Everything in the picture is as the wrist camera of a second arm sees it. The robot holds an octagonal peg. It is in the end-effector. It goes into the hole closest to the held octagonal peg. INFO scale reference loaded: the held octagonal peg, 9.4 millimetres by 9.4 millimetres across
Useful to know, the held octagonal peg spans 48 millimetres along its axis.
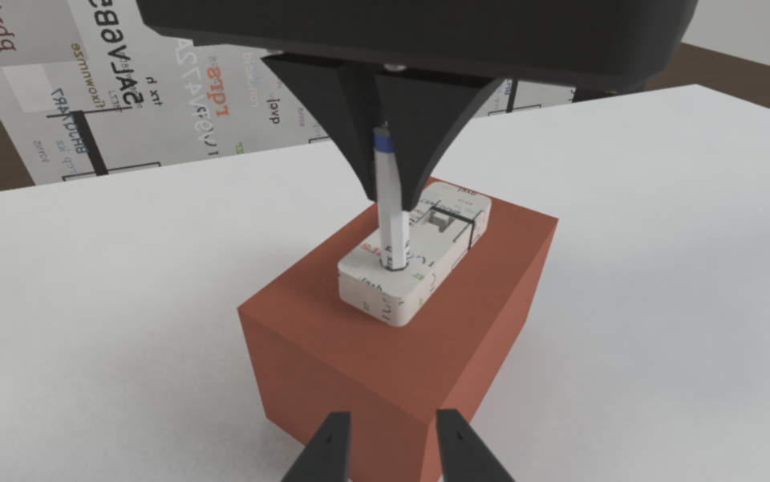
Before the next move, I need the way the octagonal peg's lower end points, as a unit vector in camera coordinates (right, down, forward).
[0.05, 0.80, 0.60]

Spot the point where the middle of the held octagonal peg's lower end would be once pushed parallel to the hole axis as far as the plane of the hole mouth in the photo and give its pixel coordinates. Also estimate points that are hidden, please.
[395, 263]

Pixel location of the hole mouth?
[394, 262]

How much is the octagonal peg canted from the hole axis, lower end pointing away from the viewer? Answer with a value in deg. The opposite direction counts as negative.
-1.1

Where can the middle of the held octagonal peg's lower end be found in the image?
[395, 260]

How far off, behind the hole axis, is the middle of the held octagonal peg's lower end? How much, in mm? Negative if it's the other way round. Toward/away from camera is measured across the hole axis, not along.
-1

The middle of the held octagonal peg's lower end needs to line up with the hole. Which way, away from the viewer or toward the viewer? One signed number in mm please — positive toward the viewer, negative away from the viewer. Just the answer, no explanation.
-1

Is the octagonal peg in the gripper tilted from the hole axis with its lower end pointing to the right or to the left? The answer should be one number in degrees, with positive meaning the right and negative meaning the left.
3.9

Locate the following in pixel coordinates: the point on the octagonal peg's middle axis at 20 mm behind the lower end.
[393, 212]
